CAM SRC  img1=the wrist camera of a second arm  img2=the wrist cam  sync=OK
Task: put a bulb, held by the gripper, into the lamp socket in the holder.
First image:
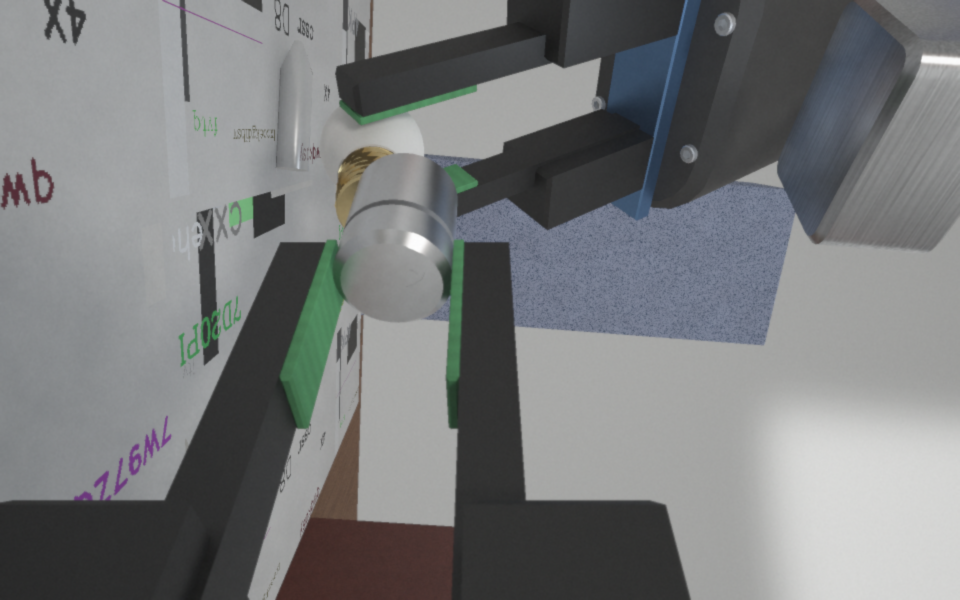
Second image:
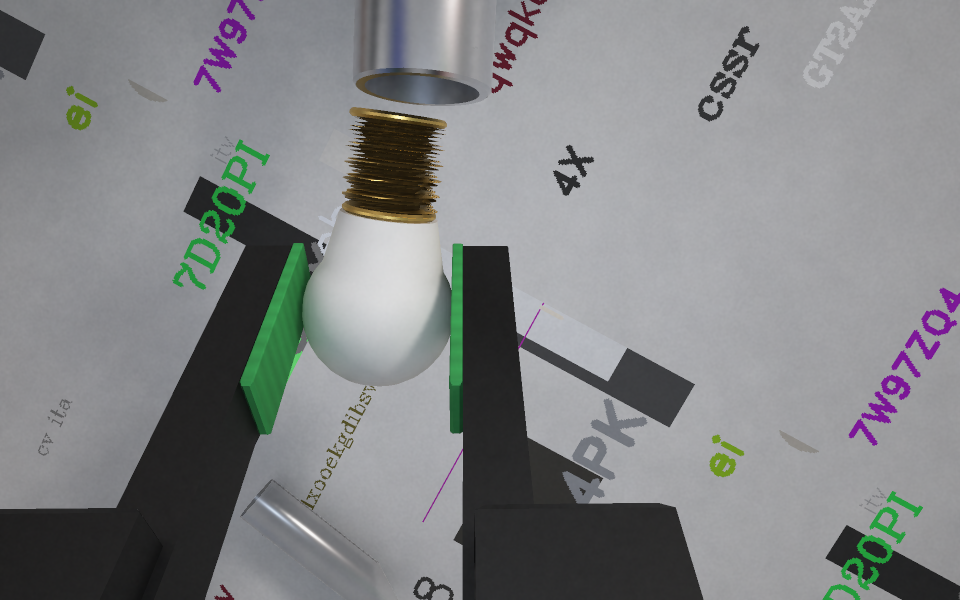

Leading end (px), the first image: (373, 210)
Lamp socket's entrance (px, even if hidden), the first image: (407, 197)
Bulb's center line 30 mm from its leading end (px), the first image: (372, 147)
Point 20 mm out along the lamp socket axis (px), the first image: (417, 145)
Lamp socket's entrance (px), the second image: (422, 91)
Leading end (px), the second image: (399, 114)
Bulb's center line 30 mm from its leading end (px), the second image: (379, 319)
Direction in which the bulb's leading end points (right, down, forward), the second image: [0.14, -0.96, -0.26]
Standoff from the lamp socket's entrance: 1.7 mm
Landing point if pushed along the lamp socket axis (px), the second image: (399, 101)
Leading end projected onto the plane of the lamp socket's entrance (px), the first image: (372, 215)

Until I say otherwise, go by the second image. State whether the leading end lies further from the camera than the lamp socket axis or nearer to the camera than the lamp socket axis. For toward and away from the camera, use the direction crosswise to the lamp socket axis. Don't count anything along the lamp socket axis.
Further

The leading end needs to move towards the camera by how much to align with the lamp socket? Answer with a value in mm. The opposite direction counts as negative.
6.9

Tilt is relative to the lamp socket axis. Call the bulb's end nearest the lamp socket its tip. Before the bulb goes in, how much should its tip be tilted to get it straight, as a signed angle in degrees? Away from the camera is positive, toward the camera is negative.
+9°

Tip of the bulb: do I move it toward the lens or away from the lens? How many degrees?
Away from the lens, 9°

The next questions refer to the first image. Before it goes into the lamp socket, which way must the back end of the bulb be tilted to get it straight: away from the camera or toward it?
The back end must be tilted 7° toward the camera.
